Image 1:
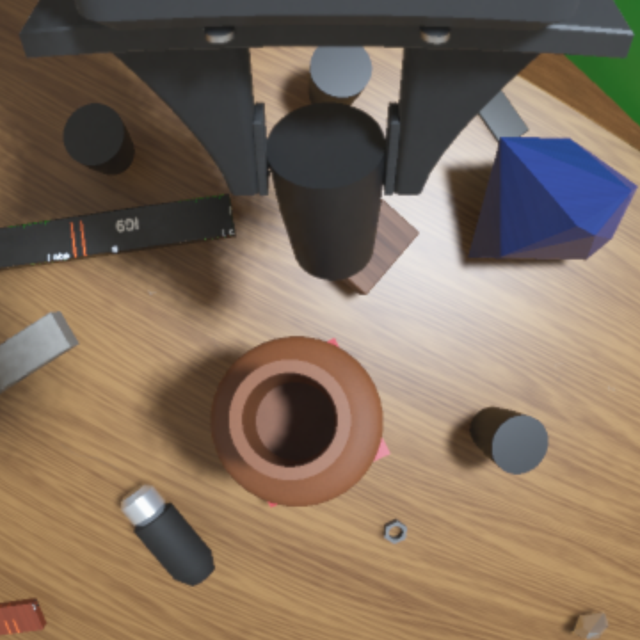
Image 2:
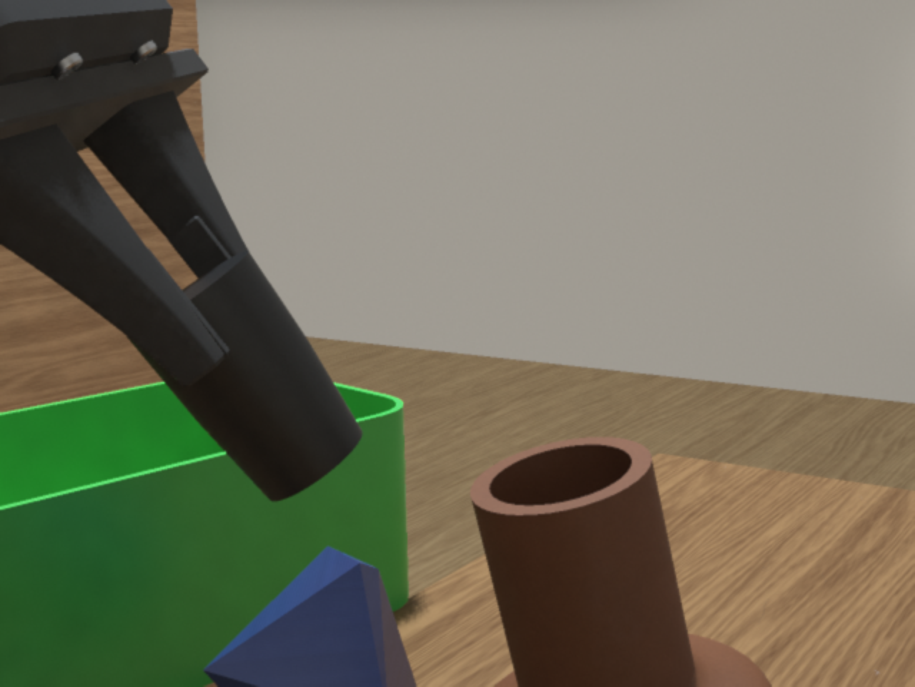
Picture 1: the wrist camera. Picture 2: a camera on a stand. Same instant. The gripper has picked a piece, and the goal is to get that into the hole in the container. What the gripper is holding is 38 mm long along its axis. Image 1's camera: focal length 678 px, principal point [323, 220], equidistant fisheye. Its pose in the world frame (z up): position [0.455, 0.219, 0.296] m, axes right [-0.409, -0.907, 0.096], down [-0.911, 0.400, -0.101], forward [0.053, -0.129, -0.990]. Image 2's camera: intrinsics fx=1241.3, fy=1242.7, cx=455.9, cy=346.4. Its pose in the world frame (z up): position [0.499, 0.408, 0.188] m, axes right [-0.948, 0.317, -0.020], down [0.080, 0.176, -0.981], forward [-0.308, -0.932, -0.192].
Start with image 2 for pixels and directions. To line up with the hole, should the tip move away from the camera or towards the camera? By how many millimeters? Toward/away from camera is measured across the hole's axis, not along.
Towards, 20 mm
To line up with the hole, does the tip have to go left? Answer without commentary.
No
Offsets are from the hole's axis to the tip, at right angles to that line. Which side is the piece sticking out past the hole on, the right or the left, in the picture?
left
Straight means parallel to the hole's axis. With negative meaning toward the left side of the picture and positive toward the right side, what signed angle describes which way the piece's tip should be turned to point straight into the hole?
-20°
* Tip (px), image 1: [333, 246]
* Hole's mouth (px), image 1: [289, 419]
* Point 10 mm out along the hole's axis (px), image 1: [287, 419]
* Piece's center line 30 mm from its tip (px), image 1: [327, 167]
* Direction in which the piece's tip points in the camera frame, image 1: [0.06, 0.61, 0.79]
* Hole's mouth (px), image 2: [559, 473]
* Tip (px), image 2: [315, 464]
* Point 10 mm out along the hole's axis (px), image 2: [547, 417]
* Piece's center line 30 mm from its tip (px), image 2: [214, 329]
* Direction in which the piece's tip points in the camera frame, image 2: [0.55, 0.80, 0.24]
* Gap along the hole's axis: 6 mm
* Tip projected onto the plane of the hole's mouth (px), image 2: [323, 493]
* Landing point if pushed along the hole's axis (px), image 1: [333, 252]
